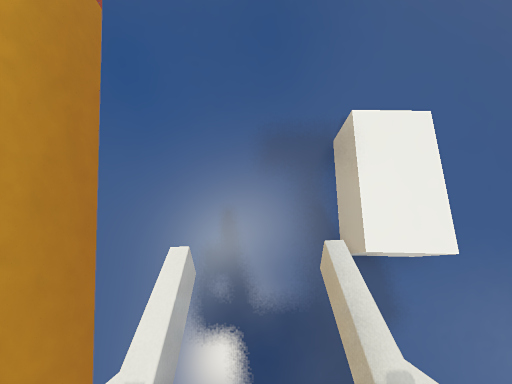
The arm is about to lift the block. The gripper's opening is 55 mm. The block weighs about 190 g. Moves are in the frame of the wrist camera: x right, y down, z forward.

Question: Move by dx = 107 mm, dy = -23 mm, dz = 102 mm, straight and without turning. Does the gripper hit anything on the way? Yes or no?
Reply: Yes
